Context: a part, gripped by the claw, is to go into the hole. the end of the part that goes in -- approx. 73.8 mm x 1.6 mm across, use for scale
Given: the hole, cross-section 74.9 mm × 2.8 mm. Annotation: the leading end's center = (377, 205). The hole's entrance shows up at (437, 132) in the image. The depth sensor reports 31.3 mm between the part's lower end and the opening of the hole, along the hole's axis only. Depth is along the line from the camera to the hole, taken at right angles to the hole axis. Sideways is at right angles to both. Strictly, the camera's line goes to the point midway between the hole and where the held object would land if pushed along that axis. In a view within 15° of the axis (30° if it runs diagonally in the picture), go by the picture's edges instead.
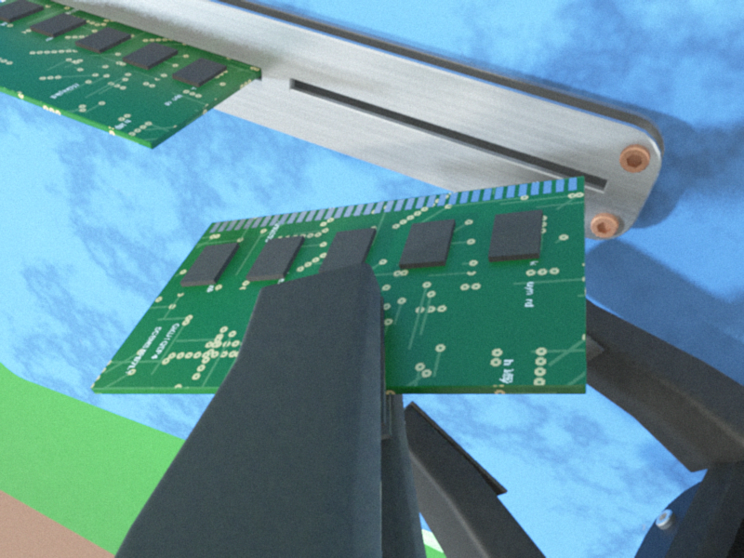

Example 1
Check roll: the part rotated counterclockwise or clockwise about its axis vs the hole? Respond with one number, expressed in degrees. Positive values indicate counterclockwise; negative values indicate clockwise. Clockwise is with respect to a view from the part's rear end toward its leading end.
24

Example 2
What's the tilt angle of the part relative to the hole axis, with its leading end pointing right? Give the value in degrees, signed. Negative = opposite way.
-10
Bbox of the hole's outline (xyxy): [292, 79, 605, 191]
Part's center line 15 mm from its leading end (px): (356, 255)
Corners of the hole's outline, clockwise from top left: (292, 79), (605, 180), (600, 191), (292, 90)
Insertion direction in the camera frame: [0.42, -0.59, 0.69]
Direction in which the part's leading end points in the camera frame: [0.24, -0.65, 0.72]
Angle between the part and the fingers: 14°
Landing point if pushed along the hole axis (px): (436, 131)
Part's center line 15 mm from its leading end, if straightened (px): (340, 250)
